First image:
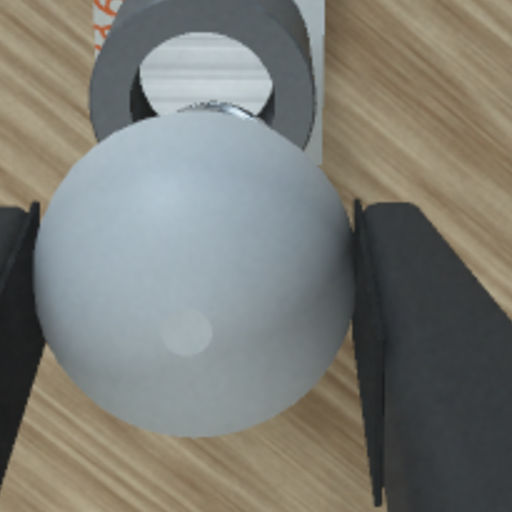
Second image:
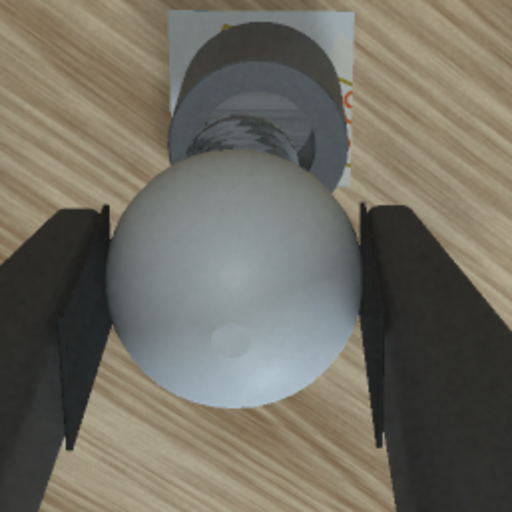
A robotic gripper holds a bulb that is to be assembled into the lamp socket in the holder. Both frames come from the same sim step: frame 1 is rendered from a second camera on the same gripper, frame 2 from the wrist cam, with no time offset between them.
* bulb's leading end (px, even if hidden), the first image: (213, 169)
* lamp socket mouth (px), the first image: (202, 103)
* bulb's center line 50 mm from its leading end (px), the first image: (187, 328)
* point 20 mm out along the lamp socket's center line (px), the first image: (195, 149)
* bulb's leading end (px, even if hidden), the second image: (241, 166)
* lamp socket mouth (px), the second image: (258, 147)
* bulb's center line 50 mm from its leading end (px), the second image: (231, 336)
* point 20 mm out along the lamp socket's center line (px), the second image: (255, 190)
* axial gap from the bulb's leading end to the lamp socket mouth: 18.1 mm
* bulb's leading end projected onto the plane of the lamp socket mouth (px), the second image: (245, 129)
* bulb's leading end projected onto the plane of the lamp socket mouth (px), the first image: (218, 126)
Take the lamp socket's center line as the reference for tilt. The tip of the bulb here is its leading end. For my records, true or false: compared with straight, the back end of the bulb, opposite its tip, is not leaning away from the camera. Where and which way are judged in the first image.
True
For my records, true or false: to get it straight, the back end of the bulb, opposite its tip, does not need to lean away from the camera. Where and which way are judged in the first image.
False
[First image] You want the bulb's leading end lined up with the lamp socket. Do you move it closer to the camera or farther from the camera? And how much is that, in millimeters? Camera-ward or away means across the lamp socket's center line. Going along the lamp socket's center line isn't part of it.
closer, 2.7 mm
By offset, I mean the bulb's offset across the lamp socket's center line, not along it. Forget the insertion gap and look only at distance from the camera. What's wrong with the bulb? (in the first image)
Too far from the camera.
